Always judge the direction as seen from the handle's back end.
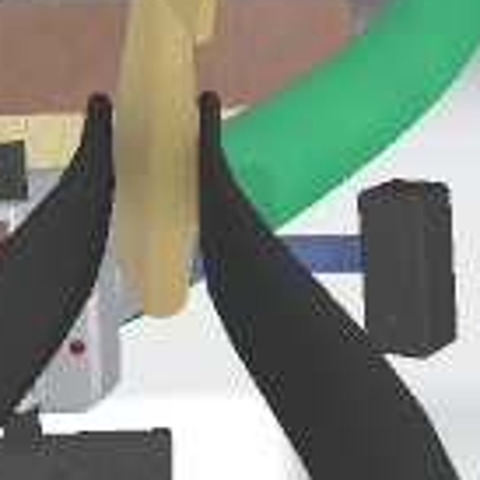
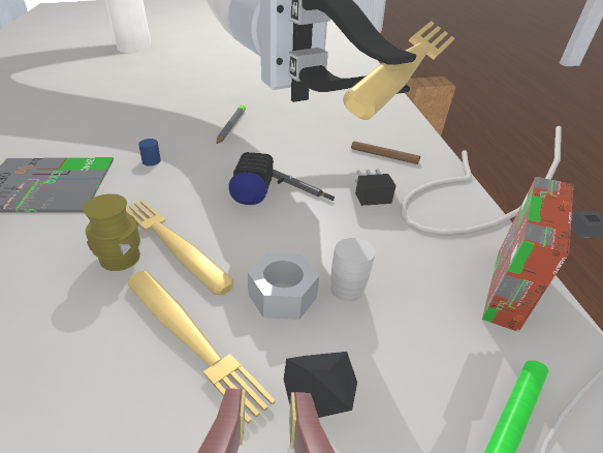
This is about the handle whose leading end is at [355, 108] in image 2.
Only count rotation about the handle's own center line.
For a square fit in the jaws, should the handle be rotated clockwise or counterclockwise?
Clockwise
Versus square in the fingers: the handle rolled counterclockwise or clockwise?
Counterclockwise
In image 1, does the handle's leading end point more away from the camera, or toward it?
Away
